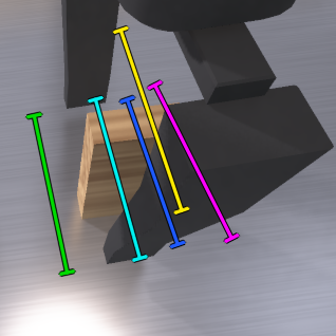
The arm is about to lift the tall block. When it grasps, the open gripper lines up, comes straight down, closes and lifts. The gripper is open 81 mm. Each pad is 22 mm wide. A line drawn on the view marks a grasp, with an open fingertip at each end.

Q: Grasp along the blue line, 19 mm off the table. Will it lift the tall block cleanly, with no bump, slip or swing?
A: Yes
